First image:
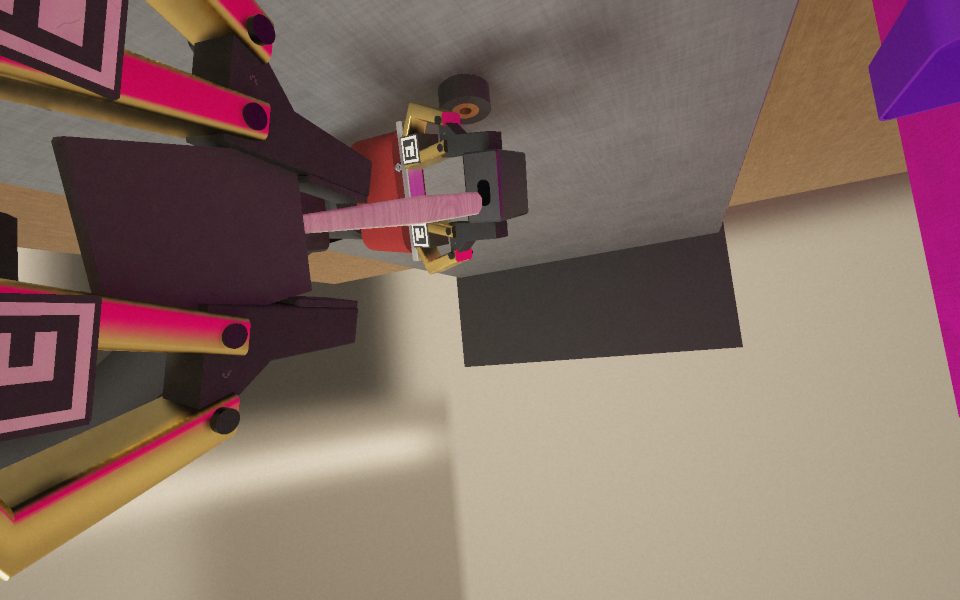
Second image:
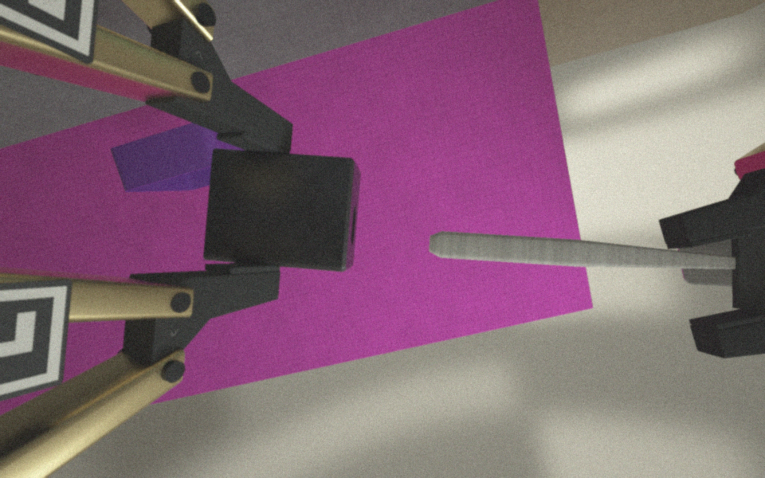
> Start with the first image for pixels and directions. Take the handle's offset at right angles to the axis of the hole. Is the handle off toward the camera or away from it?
toward

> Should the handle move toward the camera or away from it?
away

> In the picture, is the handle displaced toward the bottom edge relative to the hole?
Yes
